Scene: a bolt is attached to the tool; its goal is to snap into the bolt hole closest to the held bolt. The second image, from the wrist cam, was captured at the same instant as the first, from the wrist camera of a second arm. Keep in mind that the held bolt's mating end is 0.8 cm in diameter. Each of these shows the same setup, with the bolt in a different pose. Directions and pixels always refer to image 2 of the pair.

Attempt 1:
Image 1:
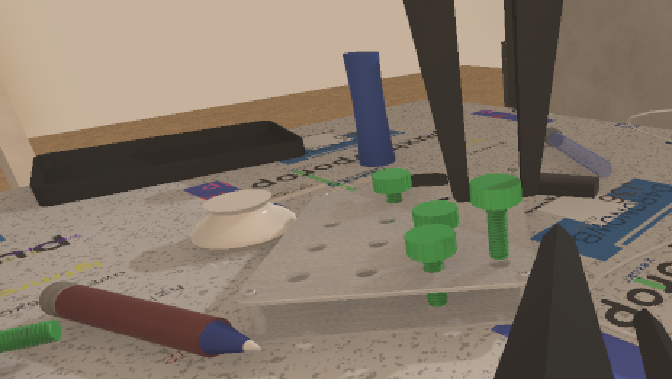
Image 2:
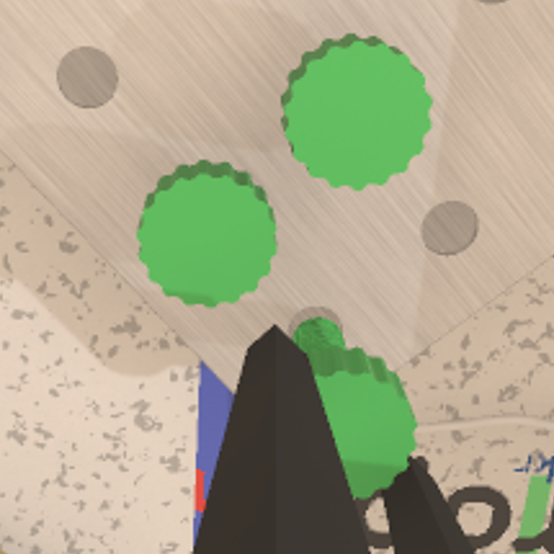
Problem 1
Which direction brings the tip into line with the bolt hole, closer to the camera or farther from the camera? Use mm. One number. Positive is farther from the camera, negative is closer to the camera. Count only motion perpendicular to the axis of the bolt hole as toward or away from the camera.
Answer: 0.0
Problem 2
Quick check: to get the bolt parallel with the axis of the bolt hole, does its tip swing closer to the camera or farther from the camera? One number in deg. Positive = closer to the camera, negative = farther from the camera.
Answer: 0.0
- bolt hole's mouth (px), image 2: (315, 331)
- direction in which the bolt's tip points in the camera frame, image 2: [0.00, -0.41, 0.91]

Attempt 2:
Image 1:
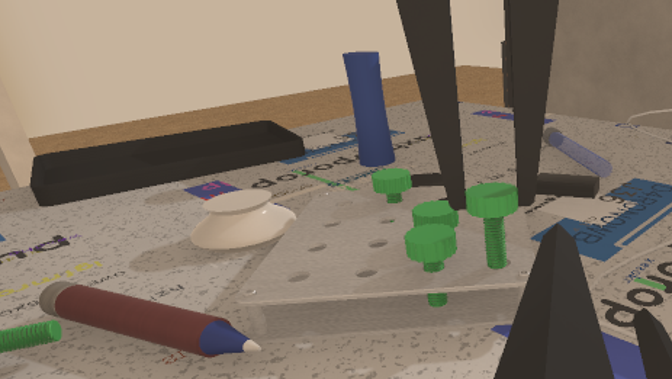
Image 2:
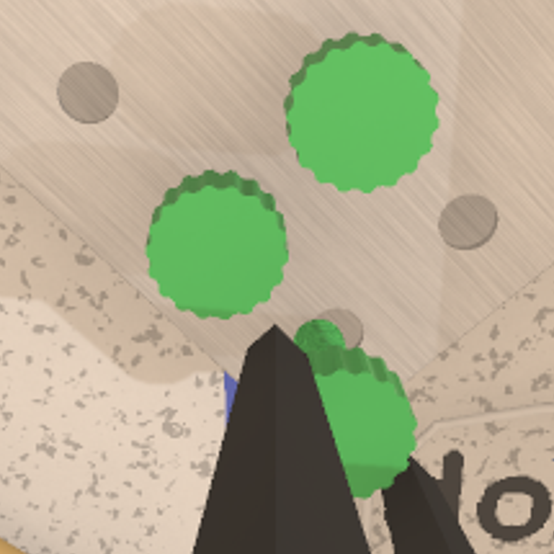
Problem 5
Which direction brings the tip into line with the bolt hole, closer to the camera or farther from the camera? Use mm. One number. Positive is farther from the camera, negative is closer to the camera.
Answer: -0.5
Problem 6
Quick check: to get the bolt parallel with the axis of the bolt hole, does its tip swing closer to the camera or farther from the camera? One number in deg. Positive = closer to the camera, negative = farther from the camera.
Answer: +1.9
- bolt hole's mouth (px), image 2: (335, 333)
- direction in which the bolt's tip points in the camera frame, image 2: [0.00, -0.39, 0.92]

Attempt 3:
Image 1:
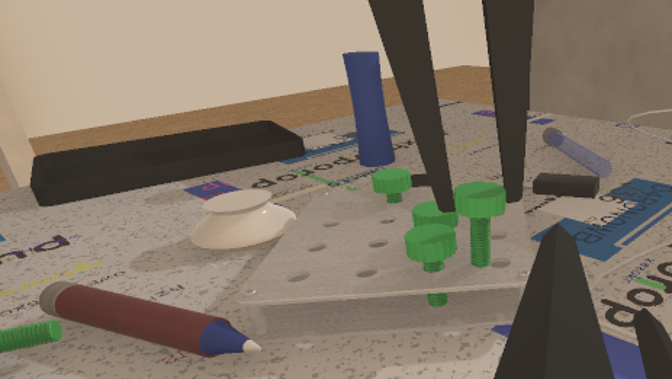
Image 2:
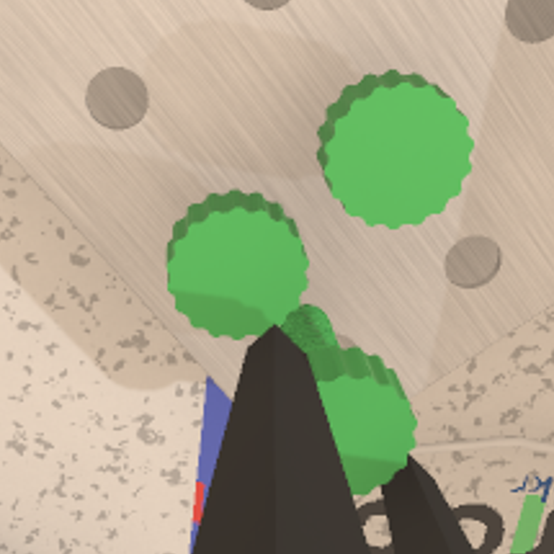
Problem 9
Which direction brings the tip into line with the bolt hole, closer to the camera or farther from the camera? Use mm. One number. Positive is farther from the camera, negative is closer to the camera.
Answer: +7.0
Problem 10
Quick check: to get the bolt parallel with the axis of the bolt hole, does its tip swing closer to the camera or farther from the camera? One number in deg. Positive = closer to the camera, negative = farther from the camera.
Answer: -3.0
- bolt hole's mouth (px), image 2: (332, 358)
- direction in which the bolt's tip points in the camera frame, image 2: [-0.07, -0.48, 0.87]
